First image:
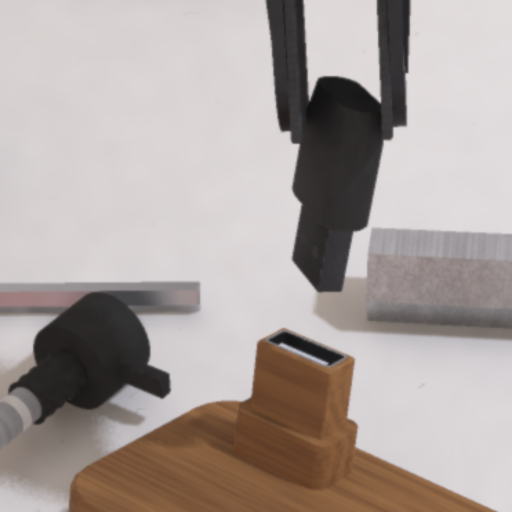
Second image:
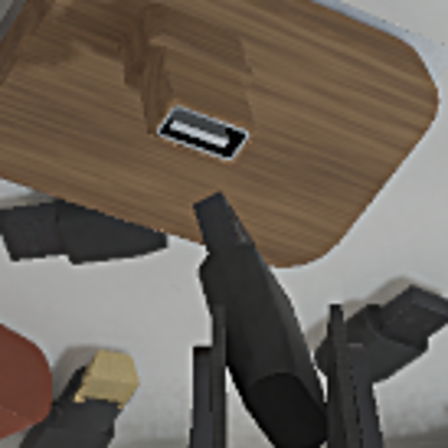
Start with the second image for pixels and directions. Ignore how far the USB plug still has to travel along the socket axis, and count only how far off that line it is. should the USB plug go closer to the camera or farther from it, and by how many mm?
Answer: closer to the camera, 3.3 mm
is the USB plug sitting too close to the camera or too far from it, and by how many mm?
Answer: too far from the camera, 3.3 mm
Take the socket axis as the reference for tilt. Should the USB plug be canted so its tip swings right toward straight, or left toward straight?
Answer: Right
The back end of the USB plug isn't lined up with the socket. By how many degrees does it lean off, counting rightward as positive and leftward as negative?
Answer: +3°
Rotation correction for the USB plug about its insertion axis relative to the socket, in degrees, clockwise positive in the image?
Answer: -34
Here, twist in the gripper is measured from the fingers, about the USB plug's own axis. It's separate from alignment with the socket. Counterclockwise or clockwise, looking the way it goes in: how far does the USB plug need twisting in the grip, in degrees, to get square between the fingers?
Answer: clockwise, 24 degrees
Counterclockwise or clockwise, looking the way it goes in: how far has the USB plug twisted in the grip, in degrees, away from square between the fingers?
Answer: counterclockwise, 24 degrees
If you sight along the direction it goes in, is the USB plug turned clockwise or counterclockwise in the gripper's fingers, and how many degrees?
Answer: Counterclockwise, 24 degrees
